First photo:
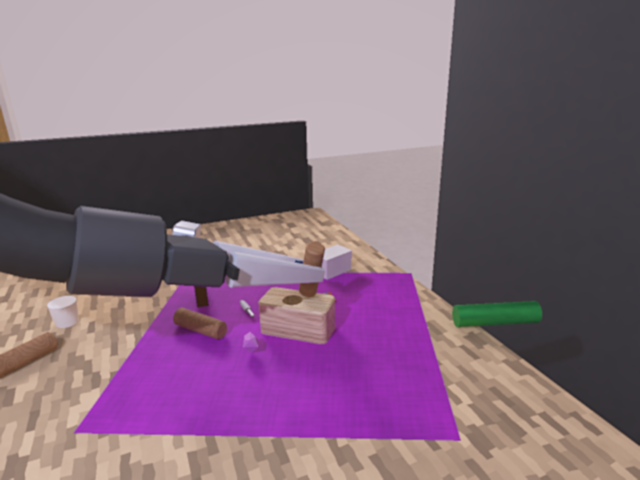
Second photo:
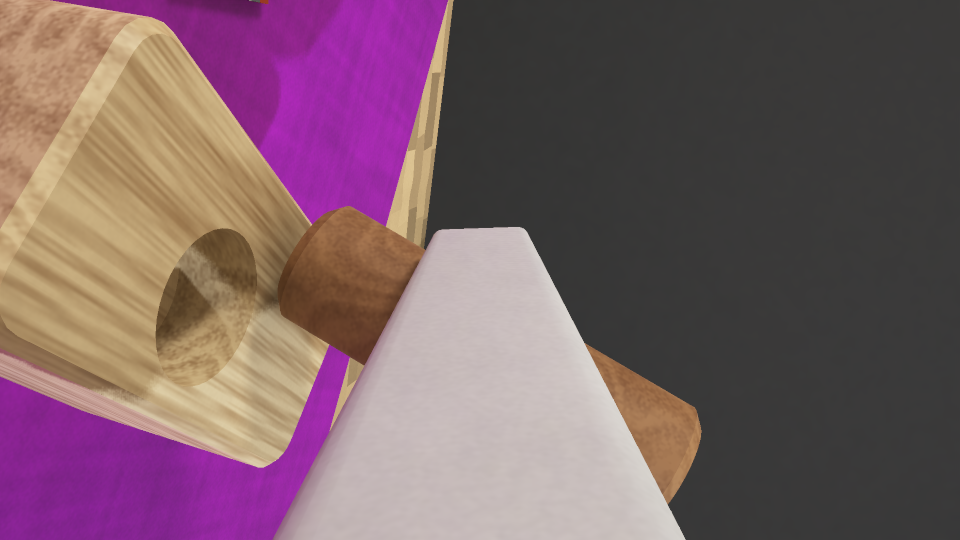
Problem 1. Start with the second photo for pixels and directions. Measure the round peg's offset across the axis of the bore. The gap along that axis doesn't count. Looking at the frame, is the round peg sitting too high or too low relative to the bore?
Too high
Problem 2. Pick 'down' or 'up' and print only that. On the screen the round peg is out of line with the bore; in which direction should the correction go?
down
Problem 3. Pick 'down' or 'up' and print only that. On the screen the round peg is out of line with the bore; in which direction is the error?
up
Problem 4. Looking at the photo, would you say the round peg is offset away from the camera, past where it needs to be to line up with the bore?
Yes
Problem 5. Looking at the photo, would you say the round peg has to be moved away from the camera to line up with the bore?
No
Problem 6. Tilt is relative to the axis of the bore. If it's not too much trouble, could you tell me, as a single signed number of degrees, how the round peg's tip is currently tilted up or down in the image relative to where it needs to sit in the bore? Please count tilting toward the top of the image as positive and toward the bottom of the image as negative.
+16°
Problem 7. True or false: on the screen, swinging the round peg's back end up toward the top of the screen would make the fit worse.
False
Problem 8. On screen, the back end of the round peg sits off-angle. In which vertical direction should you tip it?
Up
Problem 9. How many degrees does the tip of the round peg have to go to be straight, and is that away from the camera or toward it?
10°, away from the camera
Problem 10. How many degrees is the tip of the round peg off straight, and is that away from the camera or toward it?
10°, toward the camera
